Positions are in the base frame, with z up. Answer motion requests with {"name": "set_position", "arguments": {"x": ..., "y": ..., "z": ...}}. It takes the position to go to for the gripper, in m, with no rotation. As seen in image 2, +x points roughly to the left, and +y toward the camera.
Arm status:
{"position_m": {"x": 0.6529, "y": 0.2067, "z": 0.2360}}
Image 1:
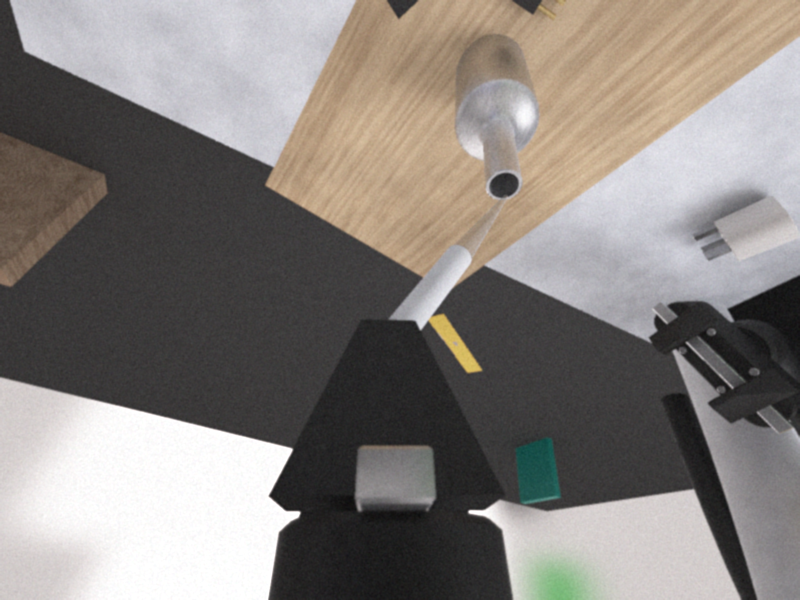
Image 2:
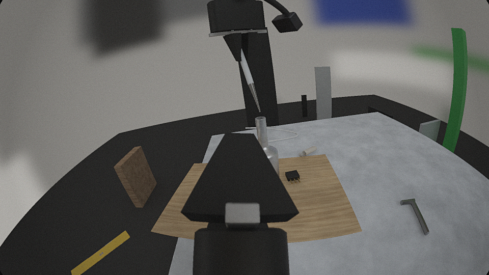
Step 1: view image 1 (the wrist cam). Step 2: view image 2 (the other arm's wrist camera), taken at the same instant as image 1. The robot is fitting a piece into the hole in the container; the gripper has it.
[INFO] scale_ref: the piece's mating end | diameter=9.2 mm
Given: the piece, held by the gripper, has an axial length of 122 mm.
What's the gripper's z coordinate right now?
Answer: 0.2360 m

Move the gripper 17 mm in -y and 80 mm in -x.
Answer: {"name": "set_position", "arguments": {"x": 0.5729, "y": 0.1897, "z": 0.2360}}
